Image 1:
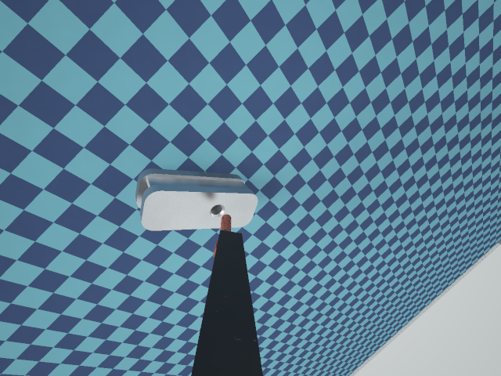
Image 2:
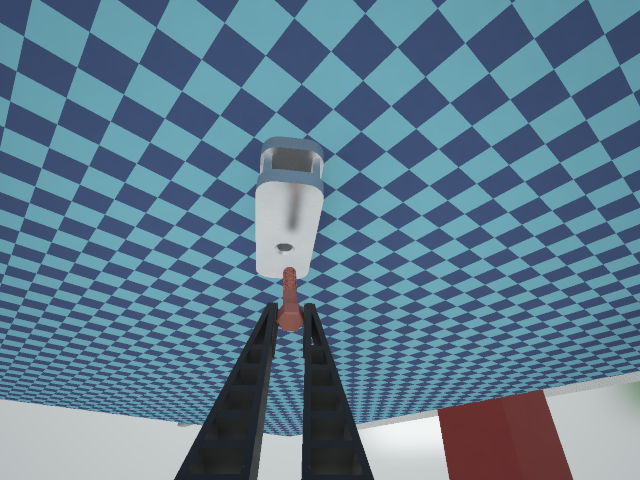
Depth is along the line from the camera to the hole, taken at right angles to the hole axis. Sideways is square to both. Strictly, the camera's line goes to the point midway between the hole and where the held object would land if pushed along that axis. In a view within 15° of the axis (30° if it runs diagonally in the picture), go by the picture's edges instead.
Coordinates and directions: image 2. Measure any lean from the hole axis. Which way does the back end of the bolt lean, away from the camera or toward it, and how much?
Toward the camera, 24.9 degrees.
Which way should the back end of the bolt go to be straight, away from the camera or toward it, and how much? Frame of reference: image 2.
Away from the camera, 24.9 degrees.
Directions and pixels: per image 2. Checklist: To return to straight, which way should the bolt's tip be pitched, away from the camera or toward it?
The tip should be pitched 24.9° toward the camera.
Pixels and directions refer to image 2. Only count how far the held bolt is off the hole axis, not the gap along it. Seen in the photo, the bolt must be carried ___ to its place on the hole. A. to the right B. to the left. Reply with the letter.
B
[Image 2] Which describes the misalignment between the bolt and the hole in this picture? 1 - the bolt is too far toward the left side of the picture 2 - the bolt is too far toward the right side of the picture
2
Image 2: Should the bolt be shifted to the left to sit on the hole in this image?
Yes
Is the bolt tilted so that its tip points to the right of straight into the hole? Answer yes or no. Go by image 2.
no
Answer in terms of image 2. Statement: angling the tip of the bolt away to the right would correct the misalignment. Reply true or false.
true
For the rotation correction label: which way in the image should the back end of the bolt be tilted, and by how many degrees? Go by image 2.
Left, 2.4°
